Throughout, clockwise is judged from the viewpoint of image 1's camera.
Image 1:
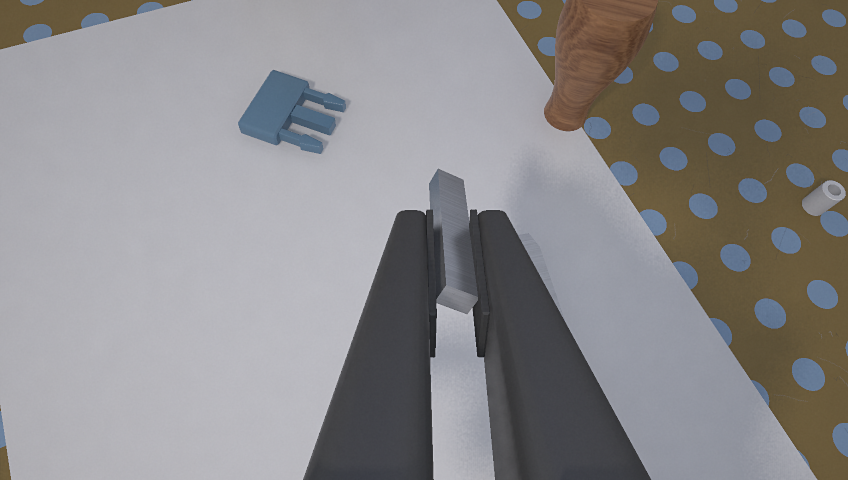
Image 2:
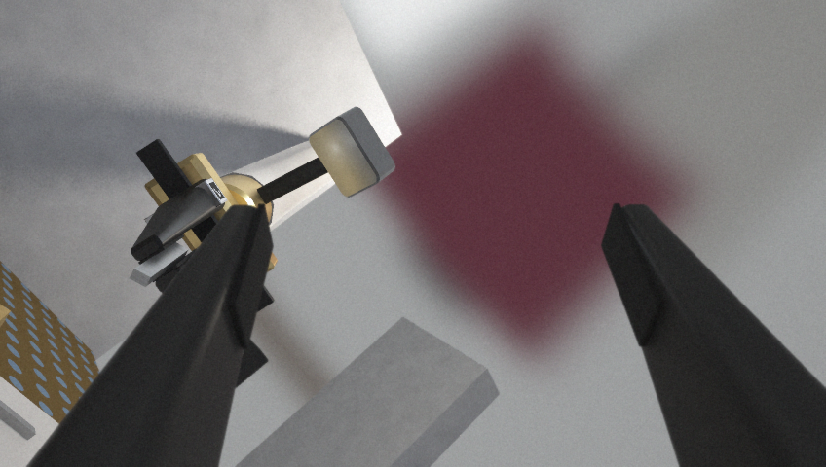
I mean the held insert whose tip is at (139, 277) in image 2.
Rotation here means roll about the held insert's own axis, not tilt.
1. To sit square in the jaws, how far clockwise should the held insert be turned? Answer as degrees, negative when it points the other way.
-26

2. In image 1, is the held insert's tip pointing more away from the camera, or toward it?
Away

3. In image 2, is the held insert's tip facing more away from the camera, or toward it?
Toward

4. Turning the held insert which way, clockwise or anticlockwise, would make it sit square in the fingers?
Anticlockwise
